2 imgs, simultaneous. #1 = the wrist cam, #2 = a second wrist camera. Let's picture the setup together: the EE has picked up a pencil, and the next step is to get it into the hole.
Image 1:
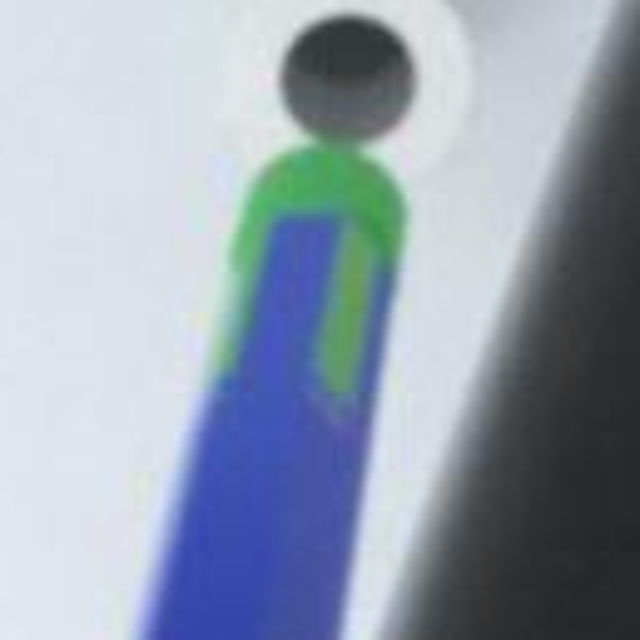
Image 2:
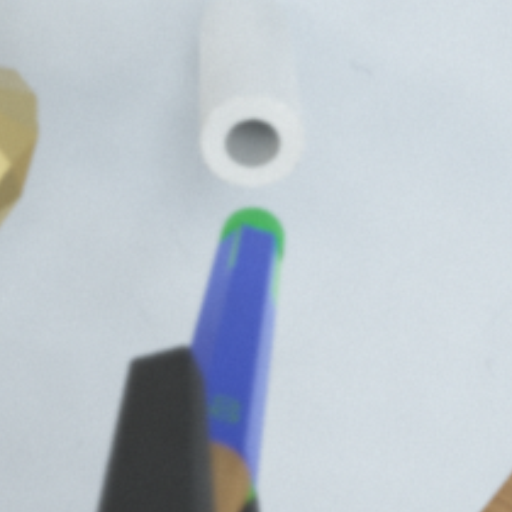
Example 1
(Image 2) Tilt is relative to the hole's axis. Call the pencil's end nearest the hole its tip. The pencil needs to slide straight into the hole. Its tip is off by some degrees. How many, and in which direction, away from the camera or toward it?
16.4 degrees, away from the camera.
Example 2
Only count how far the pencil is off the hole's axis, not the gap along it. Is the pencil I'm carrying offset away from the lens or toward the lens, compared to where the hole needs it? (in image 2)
It's offset toward the lens.
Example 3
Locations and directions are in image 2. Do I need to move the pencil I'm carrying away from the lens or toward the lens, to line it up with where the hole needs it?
I need to move it away from the lens.
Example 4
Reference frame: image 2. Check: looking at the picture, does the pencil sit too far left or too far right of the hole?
Too far left
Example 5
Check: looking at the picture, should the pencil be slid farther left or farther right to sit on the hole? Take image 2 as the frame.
Farther right
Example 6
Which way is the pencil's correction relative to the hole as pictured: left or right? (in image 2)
Right
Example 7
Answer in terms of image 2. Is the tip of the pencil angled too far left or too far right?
Too far right
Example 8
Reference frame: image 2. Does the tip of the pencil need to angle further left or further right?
Further left
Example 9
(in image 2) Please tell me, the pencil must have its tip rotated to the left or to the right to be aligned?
To the left.
